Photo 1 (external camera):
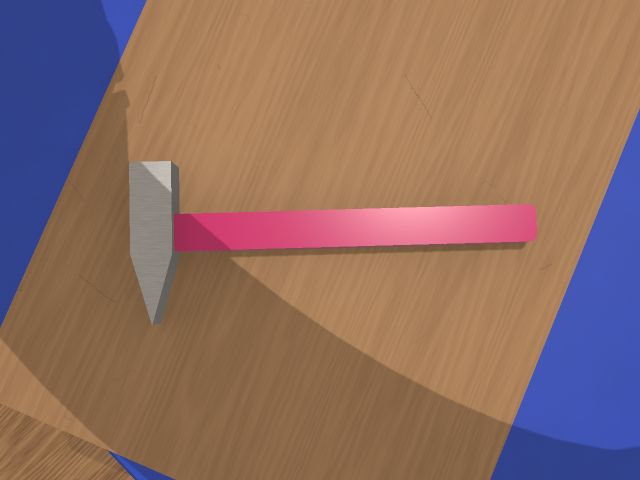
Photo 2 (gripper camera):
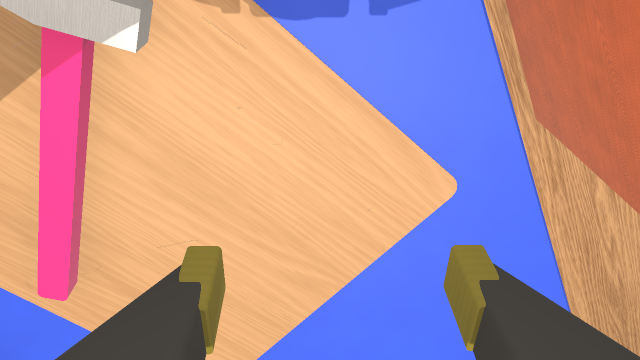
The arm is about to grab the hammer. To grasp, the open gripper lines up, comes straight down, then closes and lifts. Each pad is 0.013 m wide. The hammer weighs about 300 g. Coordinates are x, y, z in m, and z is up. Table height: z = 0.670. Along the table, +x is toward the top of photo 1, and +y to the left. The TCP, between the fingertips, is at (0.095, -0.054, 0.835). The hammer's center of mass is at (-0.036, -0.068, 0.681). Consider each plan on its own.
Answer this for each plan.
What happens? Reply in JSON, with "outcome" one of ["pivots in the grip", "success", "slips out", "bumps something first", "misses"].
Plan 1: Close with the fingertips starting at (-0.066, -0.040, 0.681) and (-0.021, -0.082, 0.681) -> {"outcome": "success"}
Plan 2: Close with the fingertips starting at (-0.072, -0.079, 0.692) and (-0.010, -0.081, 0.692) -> {"outcome": "misses"}
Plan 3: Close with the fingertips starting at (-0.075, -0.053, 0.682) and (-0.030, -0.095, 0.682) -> {"outcome": "bumps something first"}
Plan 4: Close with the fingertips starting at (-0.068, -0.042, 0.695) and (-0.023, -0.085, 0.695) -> {"outcome": "misses"}
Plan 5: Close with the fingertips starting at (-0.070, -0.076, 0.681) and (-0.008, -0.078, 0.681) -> {"outcome": "success"}
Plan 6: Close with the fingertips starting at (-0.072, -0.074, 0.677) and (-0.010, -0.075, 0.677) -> {"outcome": "success"}
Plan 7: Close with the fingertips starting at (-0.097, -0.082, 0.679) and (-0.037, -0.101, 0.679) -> {"outcome": "bumps something first"}
